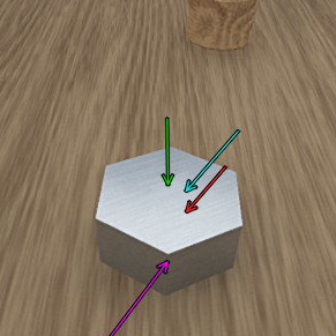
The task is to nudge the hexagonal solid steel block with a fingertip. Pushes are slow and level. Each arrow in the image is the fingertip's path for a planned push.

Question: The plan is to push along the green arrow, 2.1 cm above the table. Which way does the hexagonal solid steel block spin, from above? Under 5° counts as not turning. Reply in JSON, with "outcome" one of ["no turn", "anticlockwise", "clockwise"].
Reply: {"outcome": "no turn"}
